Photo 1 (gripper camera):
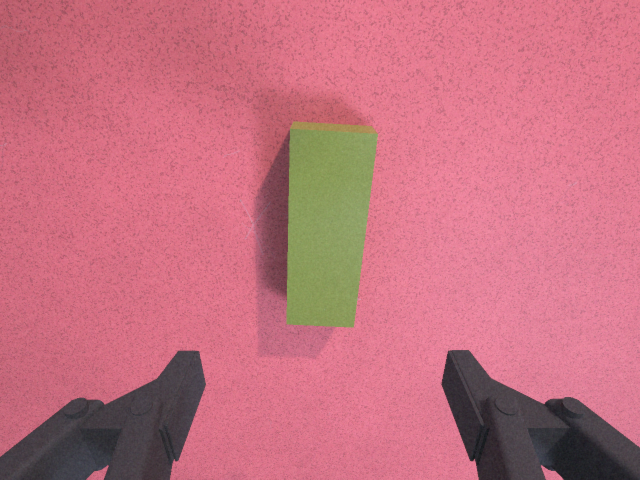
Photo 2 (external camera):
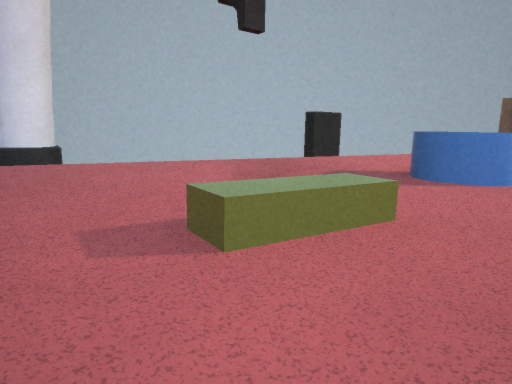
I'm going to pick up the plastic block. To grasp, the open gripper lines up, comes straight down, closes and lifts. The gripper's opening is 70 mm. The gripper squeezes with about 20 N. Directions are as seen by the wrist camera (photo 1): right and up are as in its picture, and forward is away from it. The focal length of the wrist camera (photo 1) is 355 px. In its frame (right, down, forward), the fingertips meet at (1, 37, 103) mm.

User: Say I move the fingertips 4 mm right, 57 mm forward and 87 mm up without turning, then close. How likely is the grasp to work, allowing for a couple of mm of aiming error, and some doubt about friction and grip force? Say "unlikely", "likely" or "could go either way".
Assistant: likely

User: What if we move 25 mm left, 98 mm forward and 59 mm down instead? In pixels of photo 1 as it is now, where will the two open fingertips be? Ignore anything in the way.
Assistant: (215, 408) and (338, 408)

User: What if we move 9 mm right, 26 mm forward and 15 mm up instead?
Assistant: (251, 302) and (444, 301)
